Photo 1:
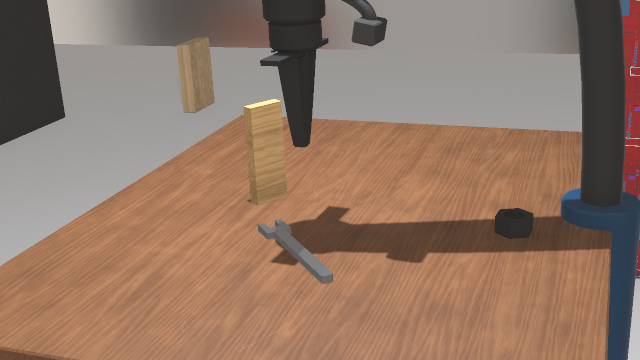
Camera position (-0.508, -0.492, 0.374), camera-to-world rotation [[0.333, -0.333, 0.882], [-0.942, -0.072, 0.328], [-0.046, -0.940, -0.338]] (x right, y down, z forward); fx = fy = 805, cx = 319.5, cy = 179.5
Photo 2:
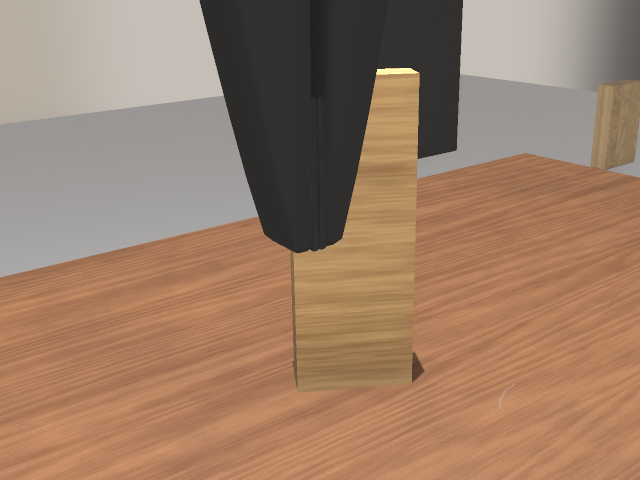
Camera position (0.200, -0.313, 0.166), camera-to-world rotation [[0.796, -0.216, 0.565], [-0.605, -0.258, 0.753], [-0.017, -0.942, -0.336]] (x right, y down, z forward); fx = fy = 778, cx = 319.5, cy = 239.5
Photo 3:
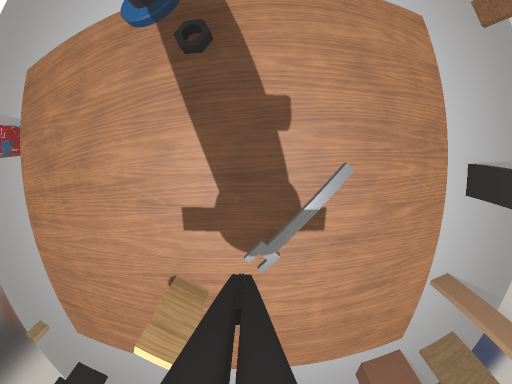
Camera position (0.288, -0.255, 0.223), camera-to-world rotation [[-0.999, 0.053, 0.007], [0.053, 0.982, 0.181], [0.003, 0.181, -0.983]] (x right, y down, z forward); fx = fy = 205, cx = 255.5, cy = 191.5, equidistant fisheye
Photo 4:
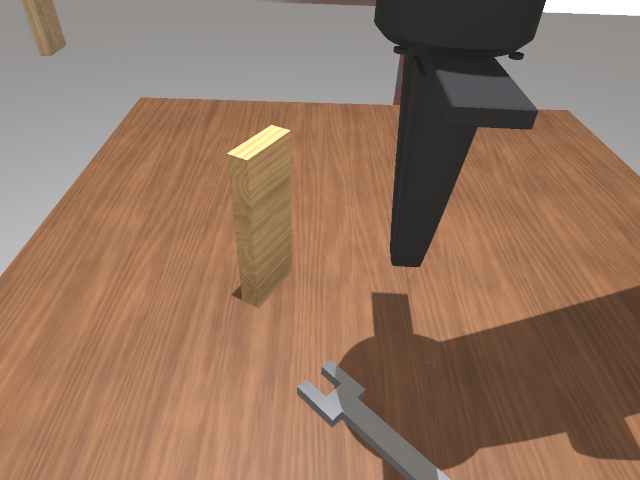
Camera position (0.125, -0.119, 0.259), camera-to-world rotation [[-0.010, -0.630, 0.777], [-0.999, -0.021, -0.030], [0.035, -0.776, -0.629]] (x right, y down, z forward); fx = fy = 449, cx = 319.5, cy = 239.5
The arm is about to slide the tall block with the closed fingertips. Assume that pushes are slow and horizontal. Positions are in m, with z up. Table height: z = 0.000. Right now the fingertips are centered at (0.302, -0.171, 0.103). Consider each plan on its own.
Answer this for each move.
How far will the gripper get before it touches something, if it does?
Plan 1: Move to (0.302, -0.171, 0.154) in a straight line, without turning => All the way
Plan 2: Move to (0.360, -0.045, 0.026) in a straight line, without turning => About 0.100 m
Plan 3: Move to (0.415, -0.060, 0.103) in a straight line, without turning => About 0.096 m
